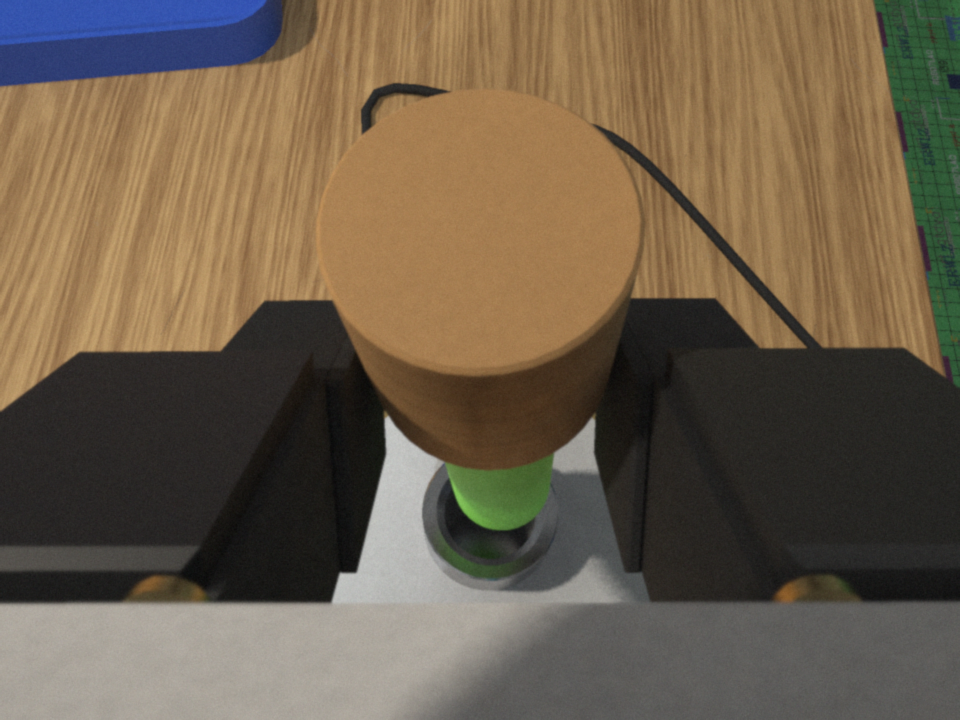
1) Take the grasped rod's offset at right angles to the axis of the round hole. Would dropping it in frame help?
Yes

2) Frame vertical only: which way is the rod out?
Toward the top

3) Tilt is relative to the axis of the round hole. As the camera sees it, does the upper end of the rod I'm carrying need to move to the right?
Yes

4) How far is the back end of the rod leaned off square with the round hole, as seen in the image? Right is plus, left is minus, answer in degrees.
-4°

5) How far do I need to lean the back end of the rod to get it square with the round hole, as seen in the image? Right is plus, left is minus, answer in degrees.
4°

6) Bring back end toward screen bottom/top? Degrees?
Toward screen top, 2°

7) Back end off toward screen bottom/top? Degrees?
Toward screen bottom, 2°

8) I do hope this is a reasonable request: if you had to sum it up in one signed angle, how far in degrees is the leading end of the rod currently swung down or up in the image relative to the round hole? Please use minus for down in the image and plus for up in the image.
+2°

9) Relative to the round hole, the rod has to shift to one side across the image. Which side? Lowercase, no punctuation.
left
